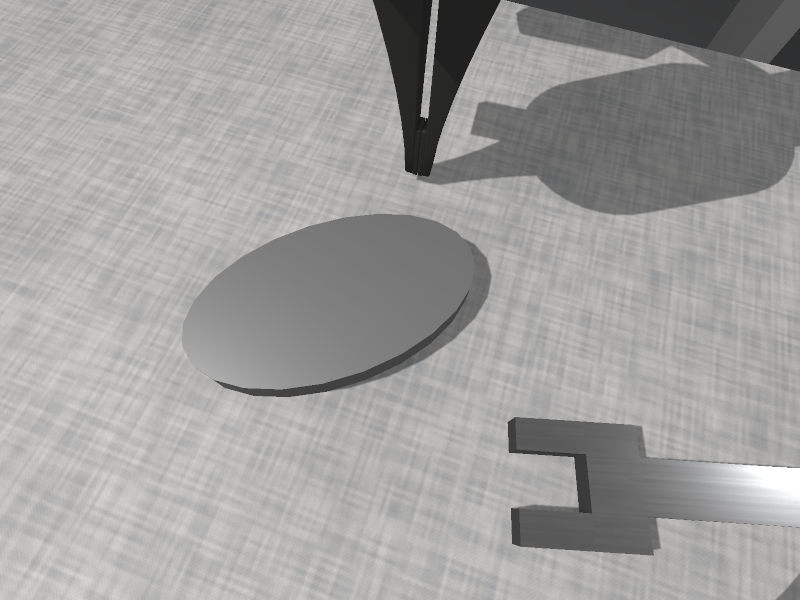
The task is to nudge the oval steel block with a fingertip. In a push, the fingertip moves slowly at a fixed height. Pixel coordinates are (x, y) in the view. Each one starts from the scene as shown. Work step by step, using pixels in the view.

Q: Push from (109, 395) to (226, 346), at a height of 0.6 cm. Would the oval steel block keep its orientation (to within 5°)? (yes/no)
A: Center of mass: (336, 300)
The line of the push goes through the center of mass.
That leaves almost no lever to turn it.
Answer: yes

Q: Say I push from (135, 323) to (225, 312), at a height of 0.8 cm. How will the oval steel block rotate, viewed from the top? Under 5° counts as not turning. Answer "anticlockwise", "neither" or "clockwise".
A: Center of mass: (336, 300)
The line of the push goes through the center of mass.
That leaves almost no lever to turn it.
Answer: neither
